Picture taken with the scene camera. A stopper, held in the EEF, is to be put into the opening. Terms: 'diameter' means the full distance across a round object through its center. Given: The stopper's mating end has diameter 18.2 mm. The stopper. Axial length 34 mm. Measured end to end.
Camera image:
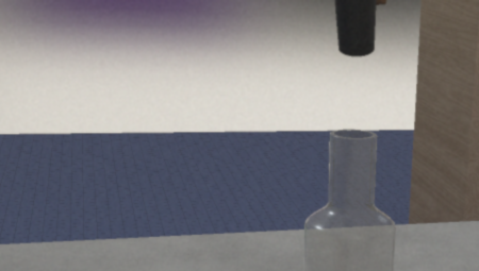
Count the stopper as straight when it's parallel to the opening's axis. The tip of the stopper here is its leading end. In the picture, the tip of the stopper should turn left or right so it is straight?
left

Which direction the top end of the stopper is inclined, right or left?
It is inclined to the left.

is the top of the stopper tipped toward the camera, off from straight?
yes

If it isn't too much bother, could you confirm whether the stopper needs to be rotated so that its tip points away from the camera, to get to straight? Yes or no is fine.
No

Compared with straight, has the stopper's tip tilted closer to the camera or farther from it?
Farther from the camera.
